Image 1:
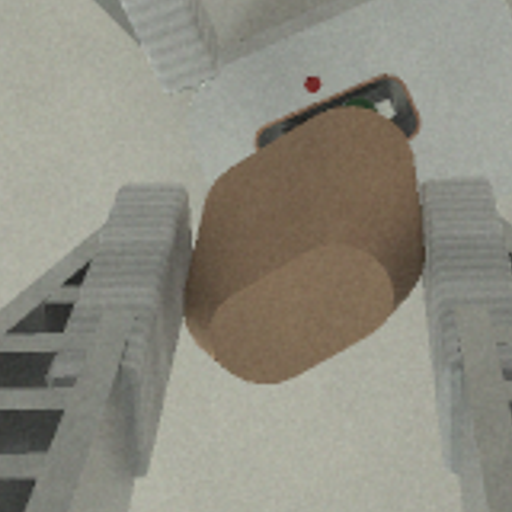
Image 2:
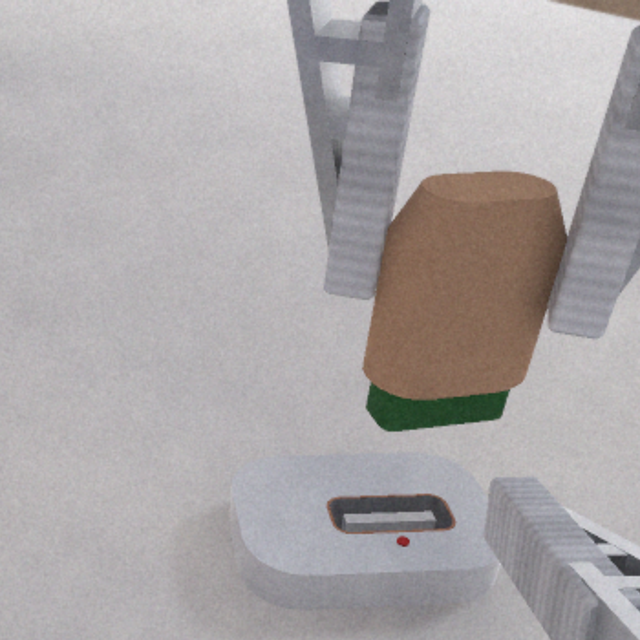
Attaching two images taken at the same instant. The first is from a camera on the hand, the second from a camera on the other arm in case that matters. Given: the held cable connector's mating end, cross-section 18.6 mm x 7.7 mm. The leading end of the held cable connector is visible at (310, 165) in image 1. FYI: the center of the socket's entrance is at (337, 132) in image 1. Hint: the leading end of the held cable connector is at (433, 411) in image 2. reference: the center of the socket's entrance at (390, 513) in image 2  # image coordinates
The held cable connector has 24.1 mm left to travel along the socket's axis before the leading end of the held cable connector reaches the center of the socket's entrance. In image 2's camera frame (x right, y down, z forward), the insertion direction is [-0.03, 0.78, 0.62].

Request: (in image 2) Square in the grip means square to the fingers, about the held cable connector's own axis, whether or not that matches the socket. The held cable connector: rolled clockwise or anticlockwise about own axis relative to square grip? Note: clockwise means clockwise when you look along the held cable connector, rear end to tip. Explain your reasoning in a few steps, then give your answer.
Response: Across its tip, its midline runs from (371, 418) to (493, 405)
Square in the fingers, that would run from (367, 398) to (501, 425)
So it's rolled about 32° anticlockwise
=> anticlockwise
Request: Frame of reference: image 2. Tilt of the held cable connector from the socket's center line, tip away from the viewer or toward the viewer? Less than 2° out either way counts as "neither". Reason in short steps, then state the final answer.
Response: Tip at (433, 411)
30 mm back along its center line: (485, 202)
If it were straight, that would be at (485, 202)
The difference has a component of 0.0 px away from the viewer
At about 2.89 px/mm, that's 0.0 / 2.89 = 0.0 mm
Its rear end leans asin(0.0 / 30) = 0° that way
=> neither
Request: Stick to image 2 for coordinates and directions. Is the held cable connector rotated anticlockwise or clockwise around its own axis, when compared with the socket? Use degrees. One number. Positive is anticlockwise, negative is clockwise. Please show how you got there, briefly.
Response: Across its tip, its midline runs from (371, 418) to (493, 405)
Matched to the socket, that would run from (368, 413) to (497, 410)
So it's rolled about 8° anticlockwise
=> 8
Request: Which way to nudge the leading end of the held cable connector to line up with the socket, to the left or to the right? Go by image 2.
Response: left
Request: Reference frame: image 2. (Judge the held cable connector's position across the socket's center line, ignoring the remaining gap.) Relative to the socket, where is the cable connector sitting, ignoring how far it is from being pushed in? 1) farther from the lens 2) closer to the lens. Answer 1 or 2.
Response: 2
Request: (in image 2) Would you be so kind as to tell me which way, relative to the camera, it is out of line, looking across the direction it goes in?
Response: Toward the camera
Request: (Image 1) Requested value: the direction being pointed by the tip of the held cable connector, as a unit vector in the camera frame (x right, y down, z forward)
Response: [0.01, -0.41, 0.91]
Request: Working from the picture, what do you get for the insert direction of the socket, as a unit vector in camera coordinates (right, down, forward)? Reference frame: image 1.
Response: [0.01, -0.41, 0.91]
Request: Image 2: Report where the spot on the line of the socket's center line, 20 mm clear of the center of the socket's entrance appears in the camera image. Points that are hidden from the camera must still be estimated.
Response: (414, 410)
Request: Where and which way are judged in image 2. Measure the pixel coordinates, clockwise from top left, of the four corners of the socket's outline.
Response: (326, 499), (440, 495), (456, 528), (338, 532)
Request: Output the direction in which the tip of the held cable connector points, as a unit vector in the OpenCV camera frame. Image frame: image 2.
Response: [-0.03, 0.78, 0.62]
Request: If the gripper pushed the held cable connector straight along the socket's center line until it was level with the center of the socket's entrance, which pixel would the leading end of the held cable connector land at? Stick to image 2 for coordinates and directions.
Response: (401, 540)
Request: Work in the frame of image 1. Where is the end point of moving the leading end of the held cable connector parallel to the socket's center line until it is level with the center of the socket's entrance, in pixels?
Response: (314, 87)
